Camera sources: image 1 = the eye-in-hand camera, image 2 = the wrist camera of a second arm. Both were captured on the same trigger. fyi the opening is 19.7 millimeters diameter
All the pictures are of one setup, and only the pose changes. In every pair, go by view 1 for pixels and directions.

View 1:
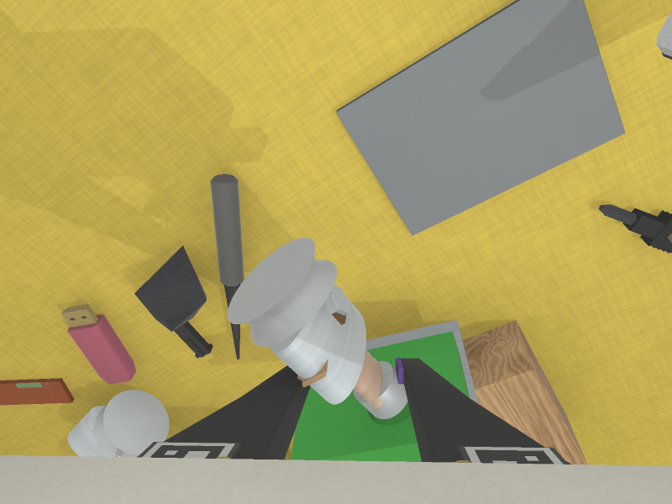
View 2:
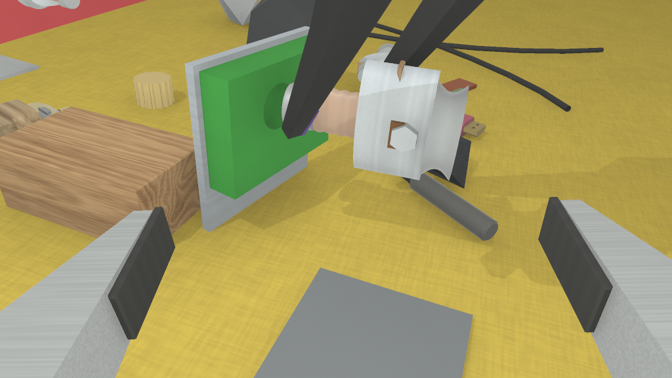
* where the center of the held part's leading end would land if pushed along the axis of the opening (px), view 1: (395, 409)
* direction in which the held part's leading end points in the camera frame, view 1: [0.61, 0.68, 0.40]

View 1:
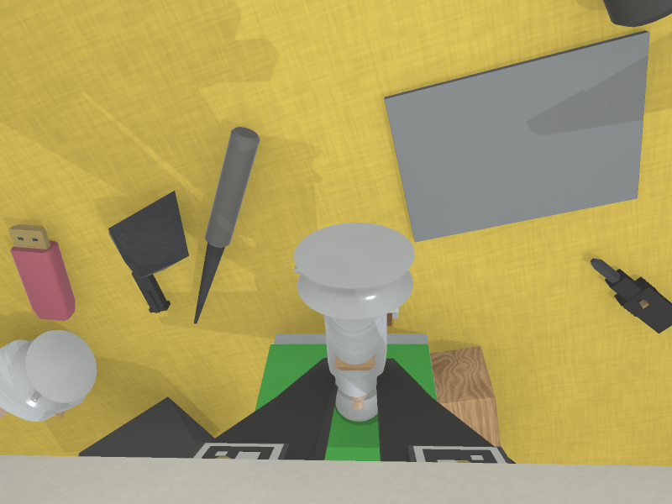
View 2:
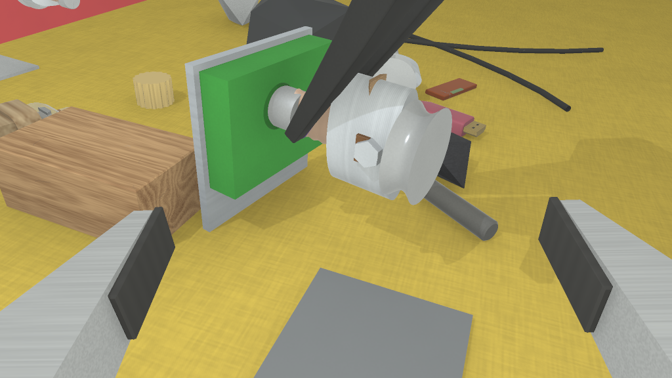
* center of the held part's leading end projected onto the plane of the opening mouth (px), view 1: (358, 403)
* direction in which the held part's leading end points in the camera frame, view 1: [0.05, 0.84, 0.54]

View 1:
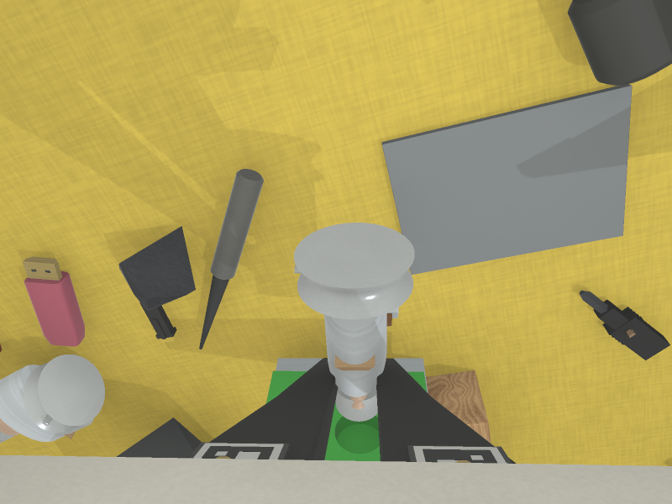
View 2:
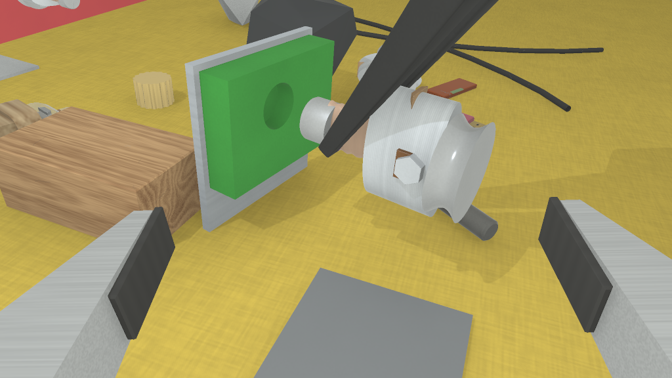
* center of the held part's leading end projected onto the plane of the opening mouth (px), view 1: (359, 431)
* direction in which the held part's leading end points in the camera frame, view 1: [0.05, 0.84, 0.54]

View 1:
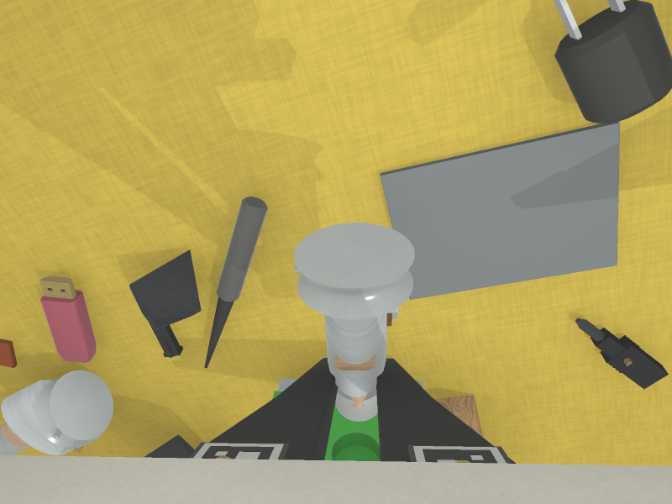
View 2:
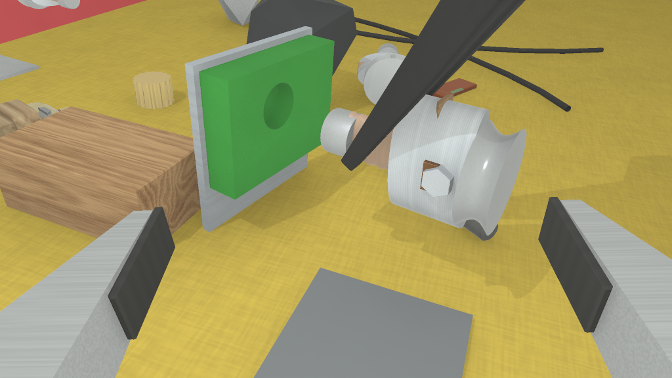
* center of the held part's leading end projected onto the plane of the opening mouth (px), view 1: (360, 451)
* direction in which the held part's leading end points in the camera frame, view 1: [0.05, 0.84, 0.54]

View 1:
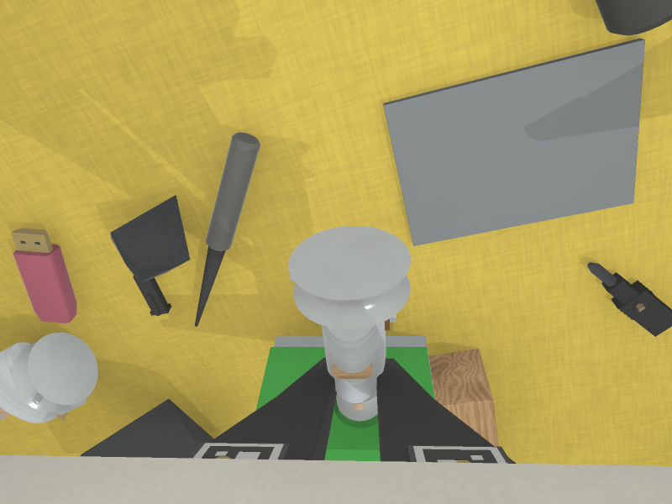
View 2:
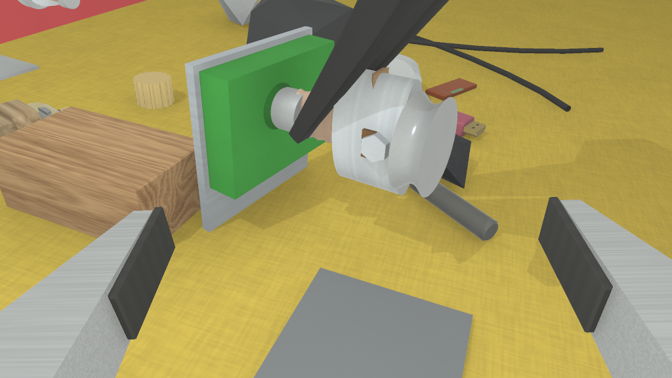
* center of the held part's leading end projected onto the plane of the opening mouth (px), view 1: (360, 405)
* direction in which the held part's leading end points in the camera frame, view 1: [0.08, 0.81, 0.58]
